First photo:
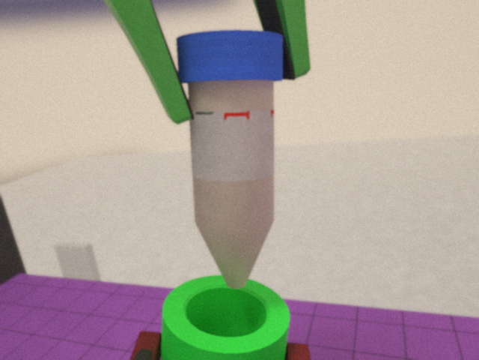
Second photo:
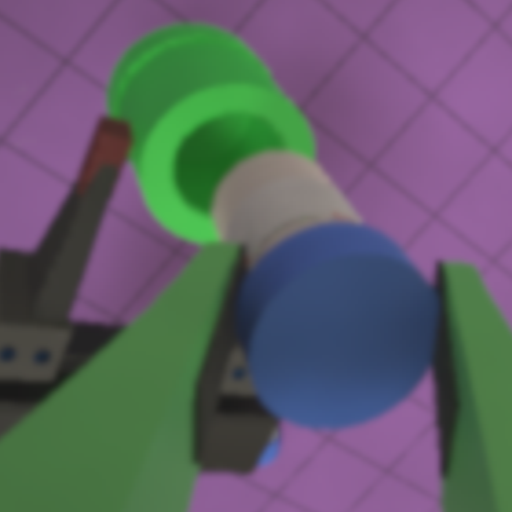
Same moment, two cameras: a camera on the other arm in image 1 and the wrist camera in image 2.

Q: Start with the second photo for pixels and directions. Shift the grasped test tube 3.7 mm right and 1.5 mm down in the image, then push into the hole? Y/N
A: No. That move goes the wrong way. Swing the grasped test tube's rear end 4° right and 5° down in the image, pivoting on its tip. Move the grasped test tube 3.7 mm left and 1.5 mm down in the image. Then guide it straight in.
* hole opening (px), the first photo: (226, 307)
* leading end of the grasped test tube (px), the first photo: (236, 284)
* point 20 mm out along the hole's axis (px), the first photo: (231, 254)
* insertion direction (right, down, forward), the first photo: [-0.08, 0.96, 0.27]
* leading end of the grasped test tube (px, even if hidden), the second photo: (254, 171)
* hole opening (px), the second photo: (231, 167)
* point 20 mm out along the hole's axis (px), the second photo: (254, 203)
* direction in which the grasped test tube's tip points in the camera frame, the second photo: [-0.38, -0.34, 0.86]
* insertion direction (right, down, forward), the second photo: [-0.45, -0.40, 0.80]
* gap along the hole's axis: 7.5 mm
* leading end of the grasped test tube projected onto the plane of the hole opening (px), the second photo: (246, 159)
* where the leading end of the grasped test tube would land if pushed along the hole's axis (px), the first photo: (234, 303)
